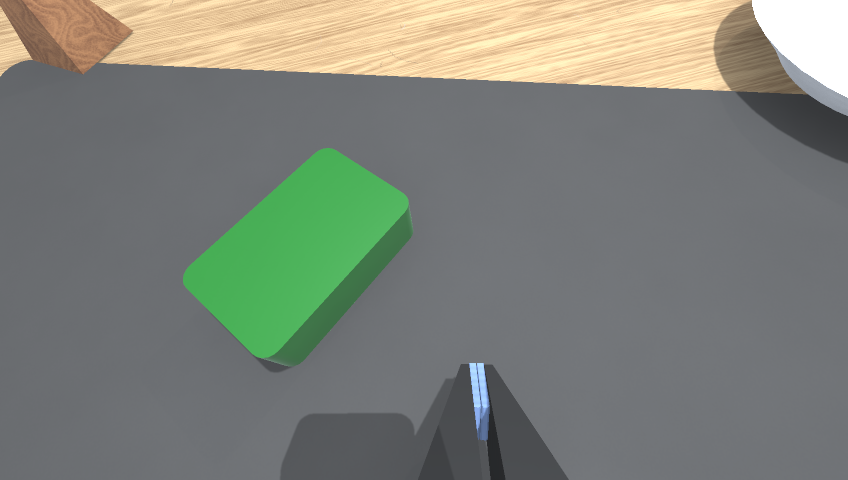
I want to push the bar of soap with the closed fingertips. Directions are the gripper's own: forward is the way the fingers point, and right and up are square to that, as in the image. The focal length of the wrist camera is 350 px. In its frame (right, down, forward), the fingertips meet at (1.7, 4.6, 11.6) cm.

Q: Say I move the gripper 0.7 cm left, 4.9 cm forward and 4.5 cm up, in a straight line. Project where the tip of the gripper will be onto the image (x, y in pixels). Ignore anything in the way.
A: (452, 208)

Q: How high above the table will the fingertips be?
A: 1.8 cm

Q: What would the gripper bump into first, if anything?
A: Nothing

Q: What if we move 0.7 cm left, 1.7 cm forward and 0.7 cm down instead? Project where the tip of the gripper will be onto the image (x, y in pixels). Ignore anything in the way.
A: (452, 358)

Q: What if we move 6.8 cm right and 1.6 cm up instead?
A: (702, 342)

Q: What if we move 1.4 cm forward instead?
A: (472, 350)
